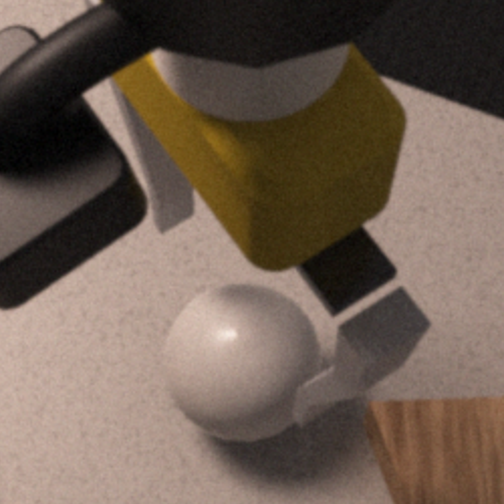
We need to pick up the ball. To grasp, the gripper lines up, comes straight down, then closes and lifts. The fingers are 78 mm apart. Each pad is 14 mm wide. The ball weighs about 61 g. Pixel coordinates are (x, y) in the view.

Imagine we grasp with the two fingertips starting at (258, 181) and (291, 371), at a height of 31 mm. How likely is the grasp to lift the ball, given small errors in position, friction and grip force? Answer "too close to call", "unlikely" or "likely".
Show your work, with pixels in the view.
Way in: a finger hits the ball at (275, 351).
Answer: unlikely
